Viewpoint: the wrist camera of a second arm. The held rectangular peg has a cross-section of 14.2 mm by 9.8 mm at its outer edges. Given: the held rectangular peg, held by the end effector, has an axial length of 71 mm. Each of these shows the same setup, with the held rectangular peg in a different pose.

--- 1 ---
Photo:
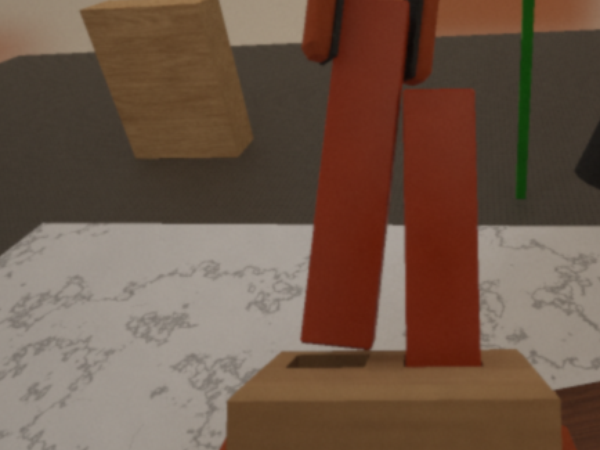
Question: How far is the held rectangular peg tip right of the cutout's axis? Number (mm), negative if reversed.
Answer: 1.9
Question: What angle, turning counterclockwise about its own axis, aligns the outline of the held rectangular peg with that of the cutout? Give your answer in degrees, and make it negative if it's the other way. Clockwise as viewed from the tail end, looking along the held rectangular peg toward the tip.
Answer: -0.5
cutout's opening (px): (329, 360)
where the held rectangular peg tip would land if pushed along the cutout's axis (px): (339, 357)

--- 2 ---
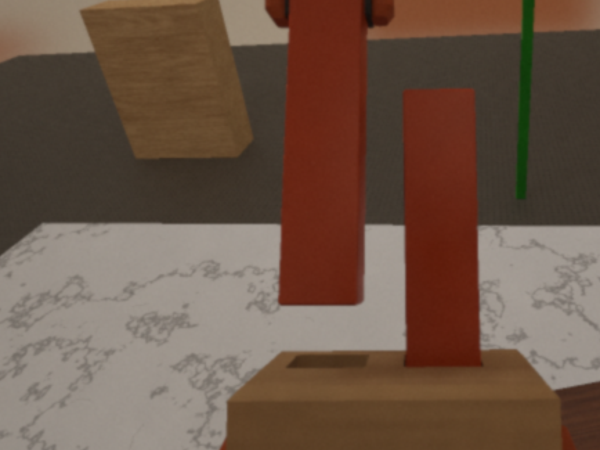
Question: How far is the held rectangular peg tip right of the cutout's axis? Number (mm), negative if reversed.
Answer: -1.2
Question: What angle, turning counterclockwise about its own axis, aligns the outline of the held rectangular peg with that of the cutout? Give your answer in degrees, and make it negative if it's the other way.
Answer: 2.2
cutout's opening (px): (329, 360)
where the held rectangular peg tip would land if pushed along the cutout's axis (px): (322, 371)

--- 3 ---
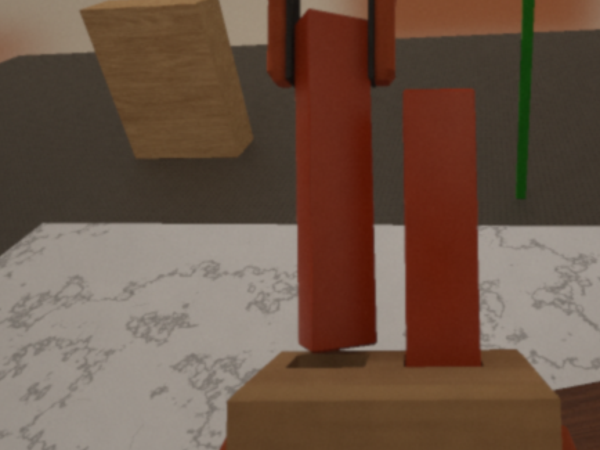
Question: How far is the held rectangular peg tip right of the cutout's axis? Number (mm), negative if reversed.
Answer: 1.7
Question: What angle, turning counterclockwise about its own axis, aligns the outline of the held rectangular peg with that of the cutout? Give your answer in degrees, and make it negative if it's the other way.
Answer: -29.6
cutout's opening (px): (329, 360)
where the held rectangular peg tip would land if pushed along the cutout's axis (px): (337, 353)

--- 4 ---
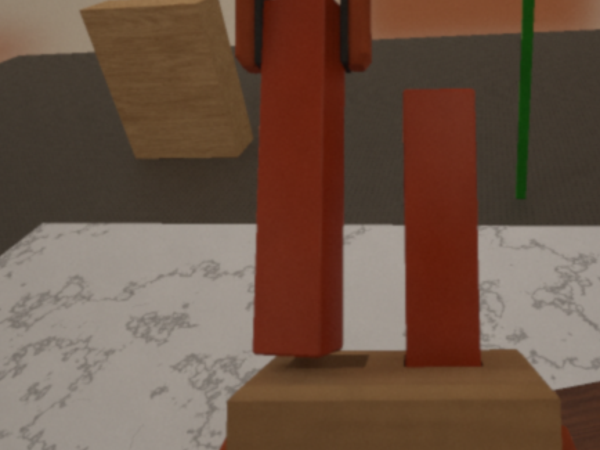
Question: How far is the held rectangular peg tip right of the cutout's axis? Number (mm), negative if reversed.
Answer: -5.9
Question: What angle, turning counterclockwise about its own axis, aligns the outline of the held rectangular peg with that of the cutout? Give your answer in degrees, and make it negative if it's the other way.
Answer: 17.6
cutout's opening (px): (329, 360)
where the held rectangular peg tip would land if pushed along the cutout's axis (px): (298, 367)

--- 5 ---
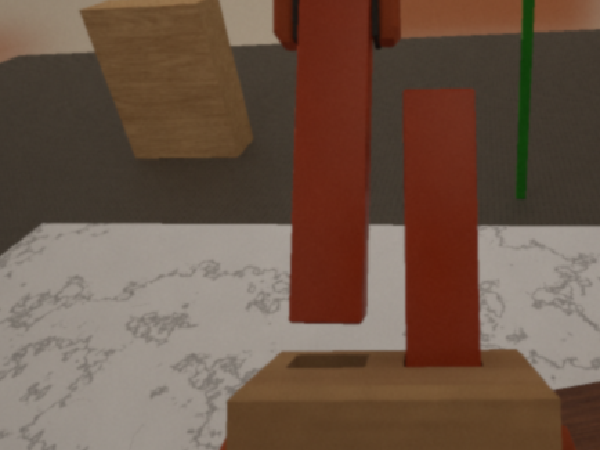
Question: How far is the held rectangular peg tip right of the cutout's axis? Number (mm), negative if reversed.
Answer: 0.0
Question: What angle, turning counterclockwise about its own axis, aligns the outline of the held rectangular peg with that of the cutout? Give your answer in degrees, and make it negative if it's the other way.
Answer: 0.1
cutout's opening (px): (329, 360)
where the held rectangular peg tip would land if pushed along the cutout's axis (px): (329, 360)

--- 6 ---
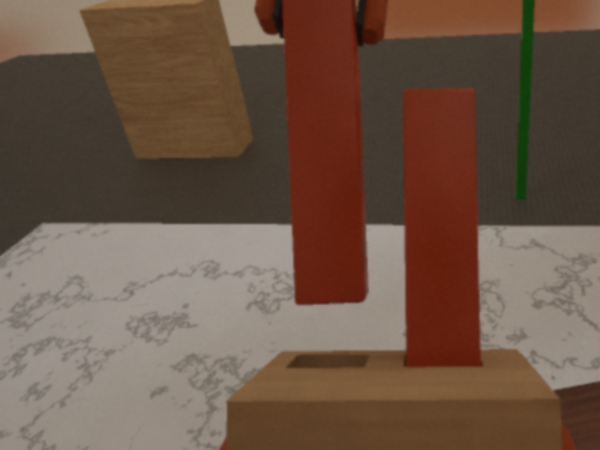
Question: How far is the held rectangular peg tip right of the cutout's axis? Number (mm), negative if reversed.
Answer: 0.8
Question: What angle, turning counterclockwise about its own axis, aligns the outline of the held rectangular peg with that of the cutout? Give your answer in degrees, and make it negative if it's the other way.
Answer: -0.6
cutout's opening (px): (329, 360)
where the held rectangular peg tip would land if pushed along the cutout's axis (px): (333, 354)

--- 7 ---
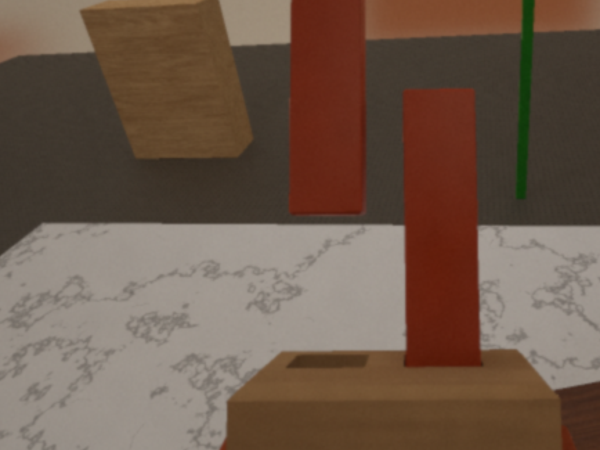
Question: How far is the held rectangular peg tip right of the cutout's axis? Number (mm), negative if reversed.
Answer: 0.0
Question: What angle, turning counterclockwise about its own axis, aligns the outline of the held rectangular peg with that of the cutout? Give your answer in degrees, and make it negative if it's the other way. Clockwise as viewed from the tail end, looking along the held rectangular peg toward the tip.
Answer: 0.0
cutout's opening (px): (329, 360)
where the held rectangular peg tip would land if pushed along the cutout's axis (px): (329, 360)

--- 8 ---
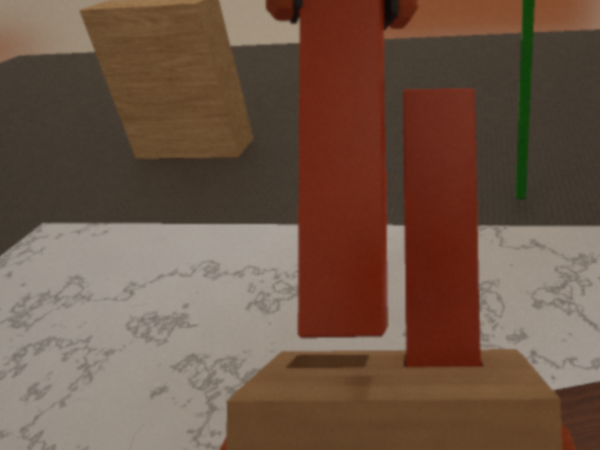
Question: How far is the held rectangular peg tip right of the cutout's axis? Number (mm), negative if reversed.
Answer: 2.9
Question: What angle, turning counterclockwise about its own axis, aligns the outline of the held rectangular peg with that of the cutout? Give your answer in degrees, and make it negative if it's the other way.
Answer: 0.4
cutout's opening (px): (329, 360)
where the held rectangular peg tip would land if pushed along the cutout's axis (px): (345, 383)
